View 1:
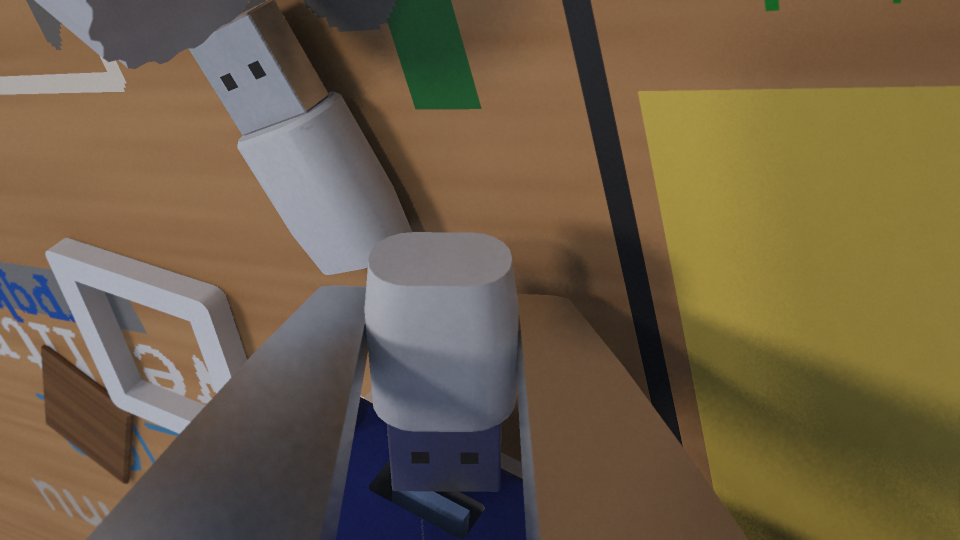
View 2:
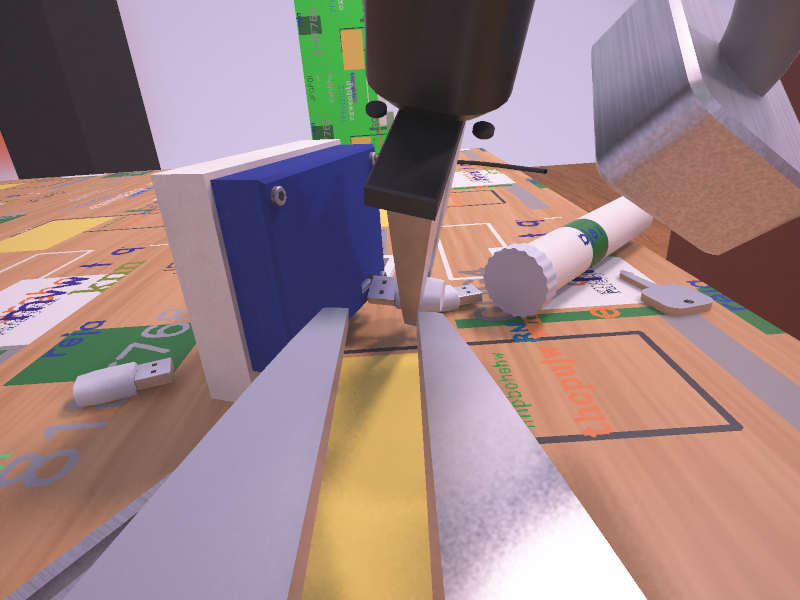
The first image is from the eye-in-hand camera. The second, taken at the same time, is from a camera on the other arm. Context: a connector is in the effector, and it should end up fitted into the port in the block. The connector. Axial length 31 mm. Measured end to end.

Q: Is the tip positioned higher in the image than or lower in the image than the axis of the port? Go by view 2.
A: Lower

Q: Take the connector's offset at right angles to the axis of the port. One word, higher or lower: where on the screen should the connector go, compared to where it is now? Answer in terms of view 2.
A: higher

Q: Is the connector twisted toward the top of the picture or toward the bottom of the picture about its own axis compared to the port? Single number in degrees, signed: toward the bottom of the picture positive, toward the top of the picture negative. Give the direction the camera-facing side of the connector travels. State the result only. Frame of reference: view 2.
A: 29.3

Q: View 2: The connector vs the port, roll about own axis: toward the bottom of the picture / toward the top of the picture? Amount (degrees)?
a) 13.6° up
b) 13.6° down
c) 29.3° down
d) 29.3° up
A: c

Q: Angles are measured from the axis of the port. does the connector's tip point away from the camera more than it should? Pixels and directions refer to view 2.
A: no

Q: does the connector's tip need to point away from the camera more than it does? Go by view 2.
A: yes

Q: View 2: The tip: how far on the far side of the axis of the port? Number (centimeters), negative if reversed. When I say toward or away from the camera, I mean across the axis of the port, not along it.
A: 0.00
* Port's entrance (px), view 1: (426, 497)
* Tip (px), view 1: (446, 477)
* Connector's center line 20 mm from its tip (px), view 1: (442, 343)
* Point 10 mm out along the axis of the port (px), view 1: (428, 442)
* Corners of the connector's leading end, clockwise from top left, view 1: (395, 461), (499, 462), (500, 493), (391, 492)
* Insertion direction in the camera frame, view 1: [-0.06, 0.74, 0.67]
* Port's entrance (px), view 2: (367, 282)
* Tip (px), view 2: (370, 289)
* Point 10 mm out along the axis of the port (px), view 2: (389, 284)
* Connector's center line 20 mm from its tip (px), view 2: (417, 293)
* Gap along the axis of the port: 0.17 cm
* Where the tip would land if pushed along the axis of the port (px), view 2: (367, 288)
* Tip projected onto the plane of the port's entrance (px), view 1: (446, 485)
